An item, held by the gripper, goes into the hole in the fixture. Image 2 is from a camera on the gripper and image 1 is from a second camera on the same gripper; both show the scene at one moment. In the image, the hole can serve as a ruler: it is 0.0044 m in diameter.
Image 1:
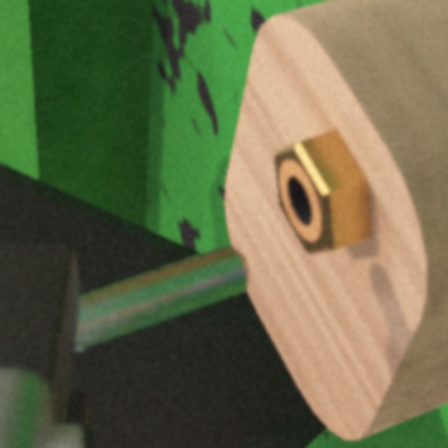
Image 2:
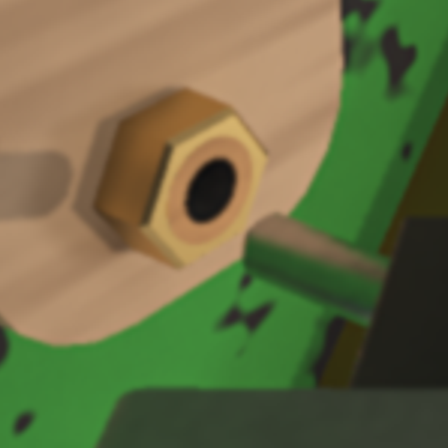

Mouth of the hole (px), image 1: [300, 200]
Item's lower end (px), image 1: [242, 265]
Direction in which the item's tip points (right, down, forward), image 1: [0.89, -0.31, 0.34]
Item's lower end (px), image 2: [259, 241]
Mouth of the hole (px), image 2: [210, 190]
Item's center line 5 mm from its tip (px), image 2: [328, 271]
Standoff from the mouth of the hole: 6.8 mm
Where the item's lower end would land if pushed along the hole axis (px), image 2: [167, 202]
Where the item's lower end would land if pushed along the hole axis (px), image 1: [317, 239]

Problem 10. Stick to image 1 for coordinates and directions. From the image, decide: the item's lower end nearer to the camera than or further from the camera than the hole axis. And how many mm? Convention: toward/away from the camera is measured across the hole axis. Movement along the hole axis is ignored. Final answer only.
0.8 mm nearer

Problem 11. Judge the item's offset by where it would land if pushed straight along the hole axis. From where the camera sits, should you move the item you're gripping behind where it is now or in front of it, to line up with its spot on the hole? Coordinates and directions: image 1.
Behind
